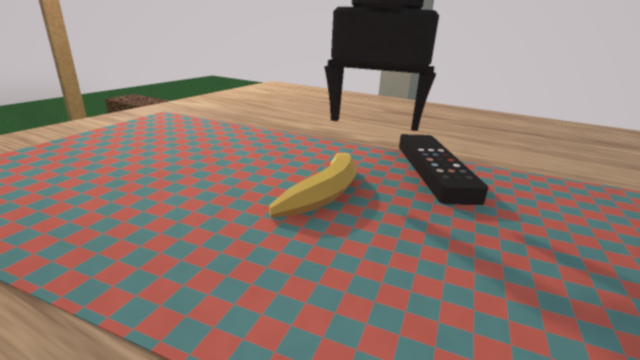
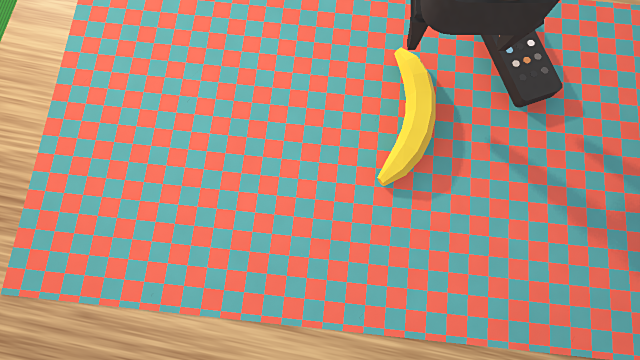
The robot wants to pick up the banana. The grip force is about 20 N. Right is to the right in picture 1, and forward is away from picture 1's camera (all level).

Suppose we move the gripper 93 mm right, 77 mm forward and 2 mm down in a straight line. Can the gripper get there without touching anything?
Yes
